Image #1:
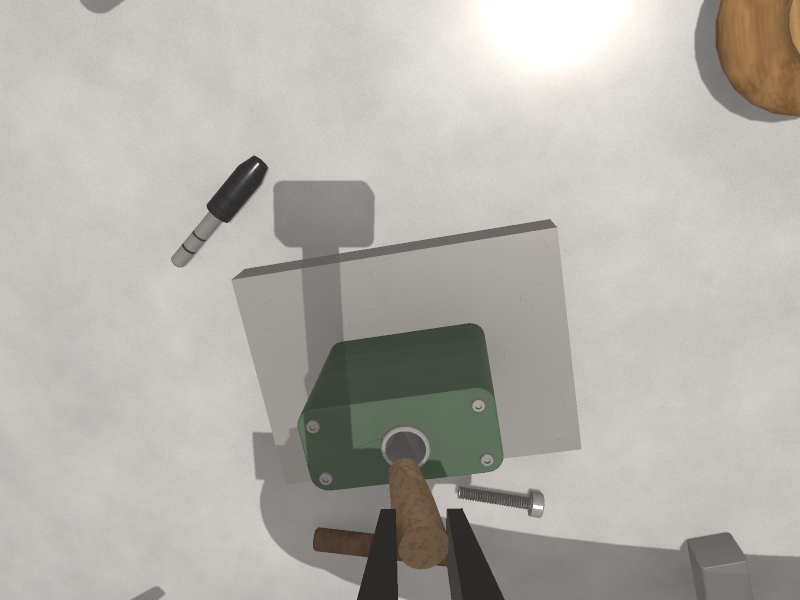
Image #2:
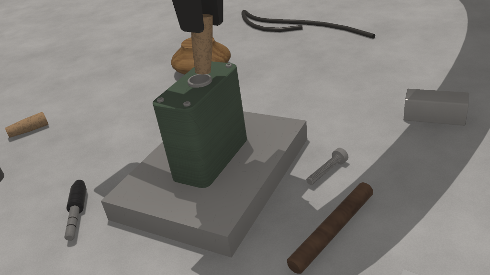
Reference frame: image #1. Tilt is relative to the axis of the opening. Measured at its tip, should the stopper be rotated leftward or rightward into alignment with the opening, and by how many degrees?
Rightward, 12°
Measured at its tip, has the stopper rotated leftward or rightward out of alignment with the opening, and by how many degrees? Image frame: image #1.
Leftward, 12°
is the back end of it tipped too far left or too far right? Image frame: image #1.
right
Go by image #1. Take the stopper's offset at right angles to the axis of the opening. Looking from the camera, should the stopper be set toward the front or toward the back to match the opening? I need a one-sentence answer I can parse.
It should be set toward the front.
